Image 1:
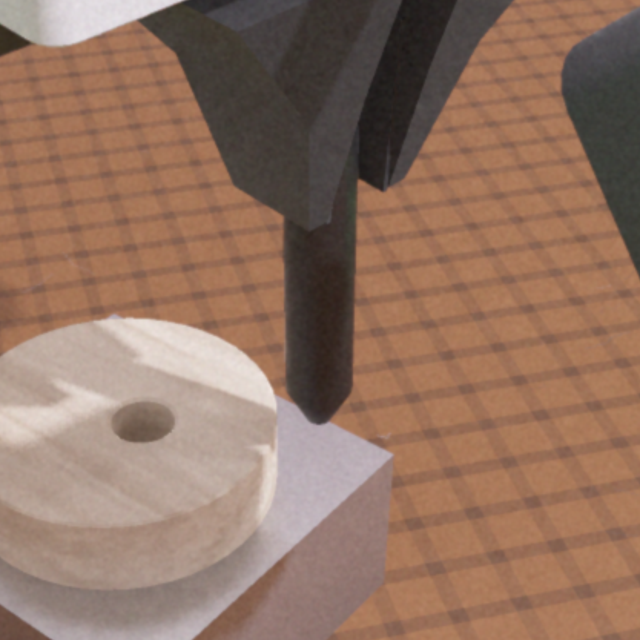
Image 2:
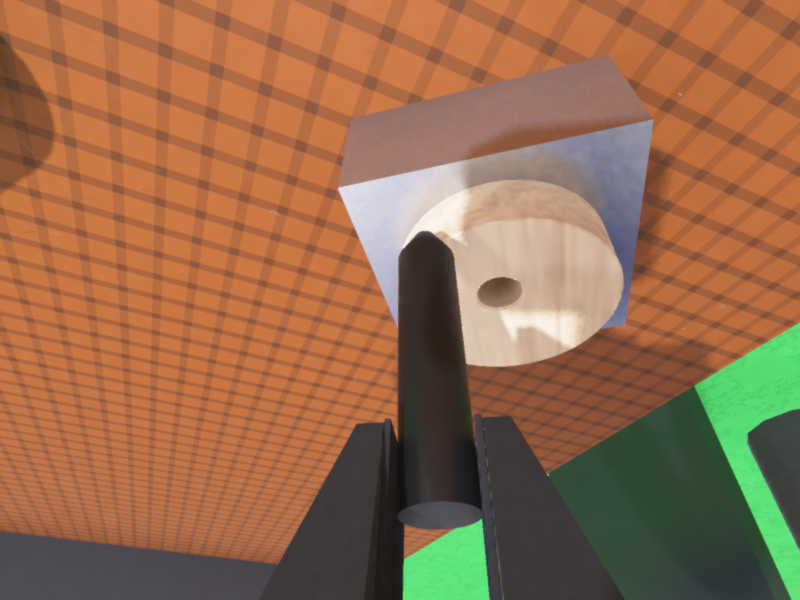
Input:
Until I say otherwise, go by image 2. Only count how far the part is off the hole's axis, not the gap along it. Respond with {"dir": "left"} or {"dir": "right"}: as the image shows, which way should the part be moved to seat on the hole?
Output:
{"dir": "right"}
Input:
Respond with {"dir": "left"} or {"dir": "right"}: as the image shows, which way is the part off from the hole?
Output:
{"dir": "left"}
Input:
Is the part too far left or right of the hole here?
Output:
left
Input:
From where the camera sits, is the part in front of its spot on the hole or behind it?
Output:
in front
